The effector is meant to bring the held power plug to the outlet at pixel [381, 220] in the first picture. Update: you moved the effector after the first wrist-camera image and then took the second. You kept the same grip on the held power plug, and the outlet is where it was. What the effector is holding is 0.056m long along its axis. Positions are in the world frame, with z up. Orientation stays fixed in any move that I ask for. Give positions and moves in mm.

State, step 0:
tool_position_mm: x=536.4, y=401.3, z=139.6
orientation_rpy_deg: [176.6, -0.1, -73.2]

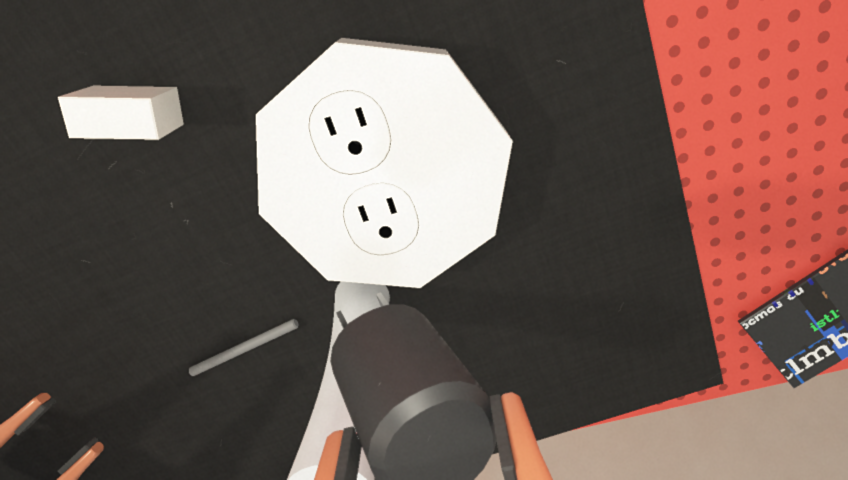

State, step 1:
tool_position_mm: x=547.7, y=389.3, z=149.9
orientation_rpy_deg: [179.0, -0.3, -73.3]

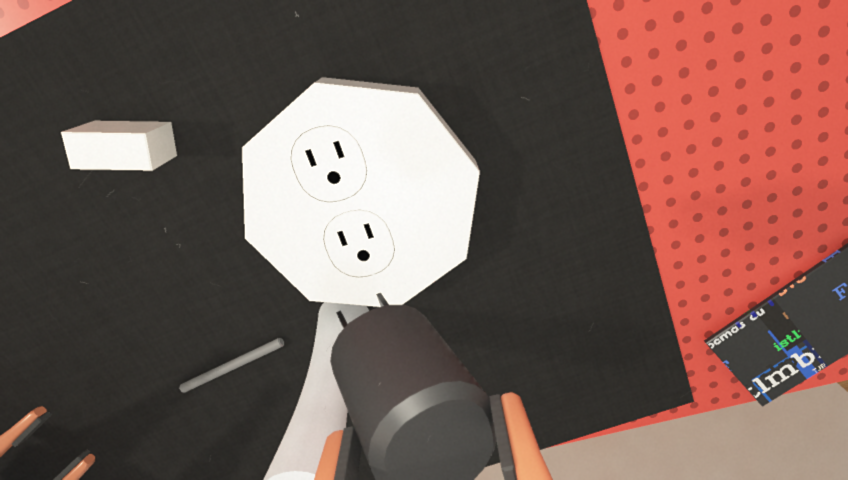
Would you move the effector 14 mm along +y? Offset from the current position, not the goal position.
x=0.0, y=14.0, z=0.0
